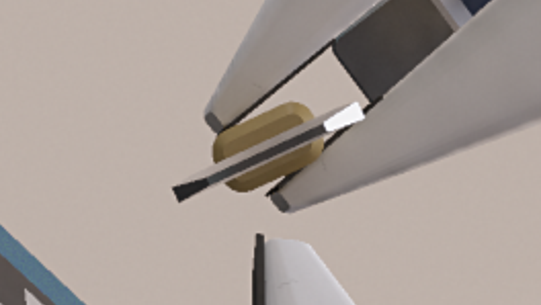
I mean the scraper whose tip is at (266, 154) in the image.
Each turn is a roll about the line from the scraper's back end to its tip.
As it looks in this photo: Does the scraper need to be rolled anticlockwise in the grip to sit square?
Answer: yes
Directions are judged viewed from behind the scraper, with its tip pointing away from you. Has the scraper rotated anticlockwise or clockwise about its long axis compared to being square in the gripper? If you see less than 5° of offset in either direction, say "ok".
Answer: anticlockwise
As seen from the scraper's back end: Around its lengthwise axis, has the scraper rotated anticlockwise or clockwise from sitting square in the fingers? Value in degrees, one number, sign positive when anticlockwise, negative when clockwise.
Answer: 15.2
